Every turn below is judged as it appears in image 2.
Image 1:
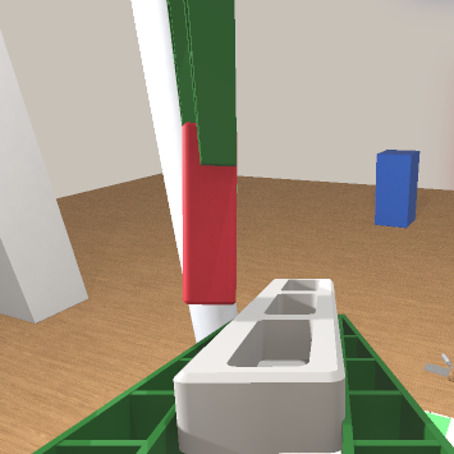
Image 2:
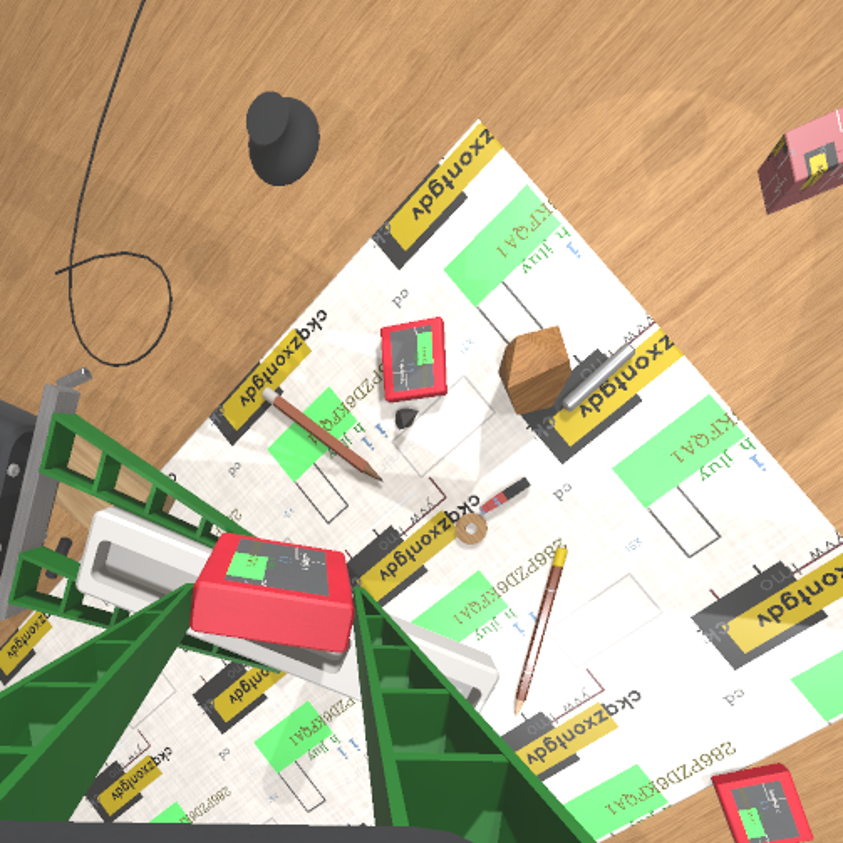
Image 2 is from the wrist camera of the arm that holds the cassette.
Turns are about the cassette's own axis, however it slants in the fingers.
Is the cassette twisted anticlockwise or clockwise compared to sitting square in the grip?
Clockwise
